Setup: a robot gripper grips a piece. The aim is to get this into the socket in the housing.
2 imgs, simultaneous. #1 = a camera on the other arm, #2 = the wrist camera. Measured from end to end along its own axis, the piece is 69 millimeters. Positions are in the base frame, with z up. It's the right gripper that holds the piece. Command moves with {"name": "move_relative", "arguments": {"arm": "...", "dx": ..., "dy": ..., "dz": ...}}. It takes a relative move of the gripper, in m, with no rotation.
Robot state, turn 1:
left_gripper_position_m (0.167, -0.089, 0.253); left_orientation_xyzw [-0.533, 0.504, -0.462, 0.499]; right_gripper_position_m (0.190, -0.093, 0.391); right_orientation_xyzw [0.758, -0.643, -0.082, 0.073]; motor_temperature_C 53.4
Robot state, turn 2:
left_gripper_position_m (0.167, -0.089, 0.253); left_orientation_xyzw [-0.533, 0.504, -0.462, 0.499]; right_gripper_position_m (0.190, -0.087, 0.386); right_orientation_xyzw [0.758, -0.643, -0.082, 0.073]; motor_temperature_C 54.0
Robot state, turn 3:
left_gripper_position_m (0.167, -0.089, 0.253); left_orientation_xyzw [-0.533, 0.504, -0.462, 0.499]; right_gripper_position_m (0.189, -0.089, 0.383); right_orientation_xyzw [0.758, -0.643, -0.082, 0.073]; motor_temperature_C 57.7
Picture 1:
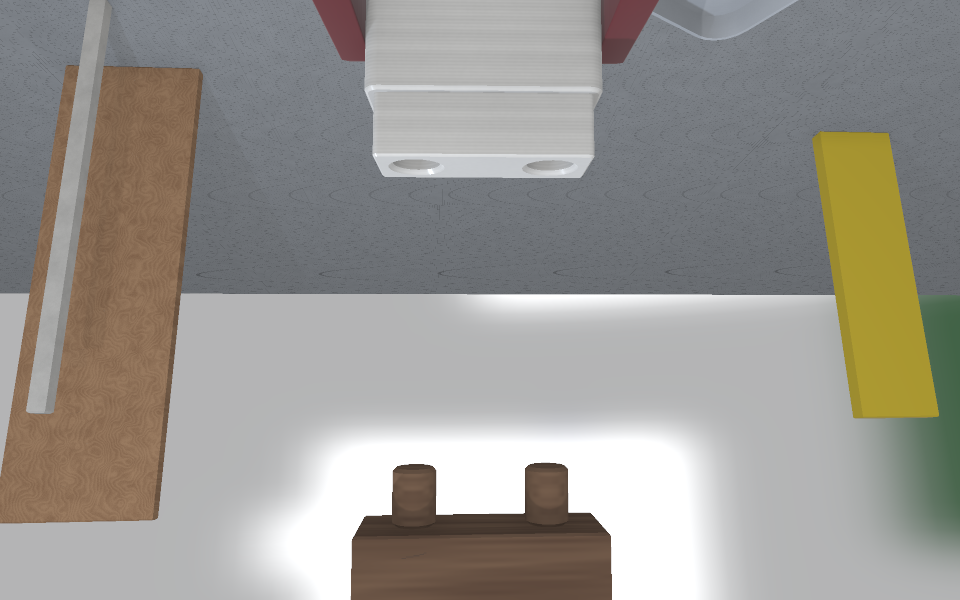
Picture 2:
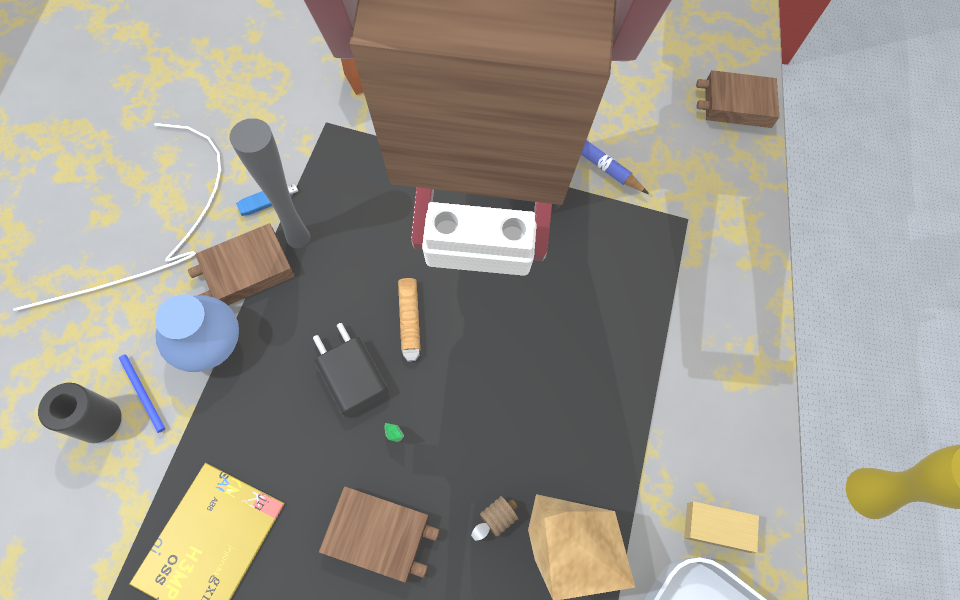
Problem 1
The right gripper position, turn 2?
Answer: (0.190, -0.087, 0.386)
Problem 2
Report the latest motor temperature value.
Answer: 57.7 C
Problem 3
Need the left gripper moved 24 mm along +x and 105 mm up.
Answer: {"name": "move_relative", "arguments": {"arm": "left", "dx": 0.024, "dy": 0.000, "dz": 0.105}}
